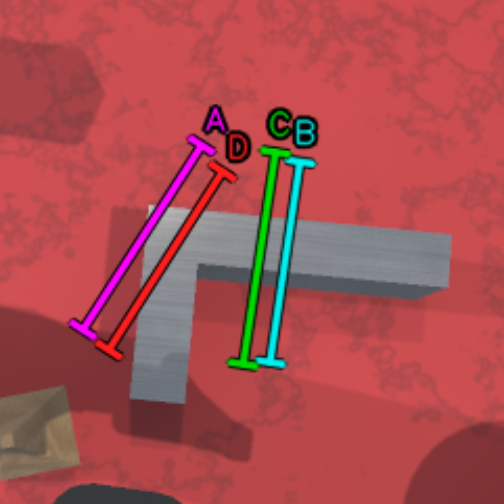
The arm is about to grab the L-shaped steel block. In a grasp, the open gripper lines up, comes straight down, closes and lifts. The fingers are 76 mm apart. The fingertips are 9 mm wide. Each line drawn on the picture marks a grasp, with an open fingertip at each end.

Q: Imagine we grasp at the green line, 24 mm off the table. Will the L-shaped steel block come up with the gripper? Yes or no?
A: Yes
